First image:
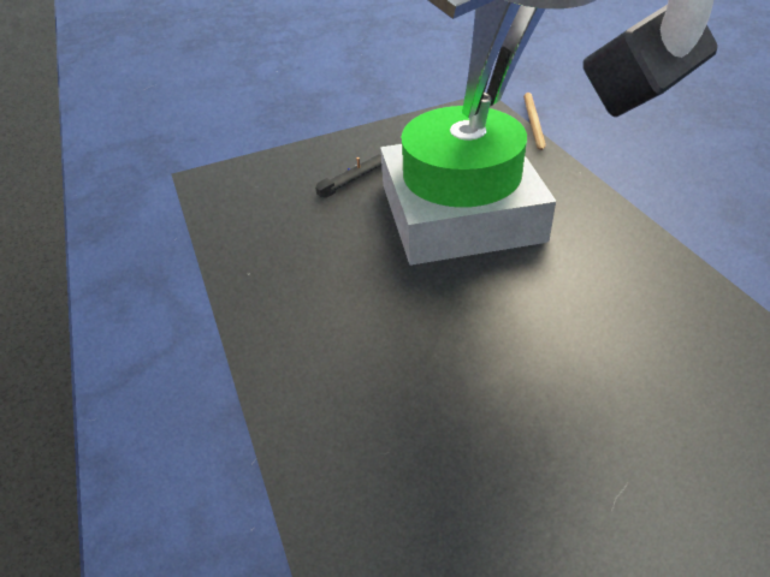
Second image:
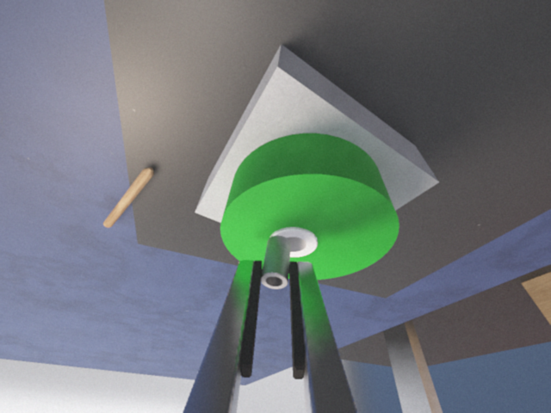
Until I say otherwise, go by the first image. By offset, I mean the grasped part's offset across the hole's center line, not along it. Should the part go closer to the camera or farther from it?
Closer
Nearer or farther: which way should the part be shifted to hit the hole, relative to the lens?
Nearer
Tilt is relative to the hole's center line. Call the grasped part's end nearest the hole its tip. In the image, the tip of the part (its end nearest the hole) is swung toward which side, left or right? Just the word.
left
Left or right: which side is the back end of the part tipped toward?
Right
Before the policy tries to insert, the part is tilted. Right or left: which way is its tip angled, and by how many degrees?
Left, 8 degrees
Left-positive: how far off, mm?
-4.3 mm
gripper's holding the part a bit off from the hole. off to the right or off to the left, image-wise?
to the right
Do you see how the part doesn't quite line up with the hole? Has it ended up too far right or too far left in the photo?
It's ended up too far right.
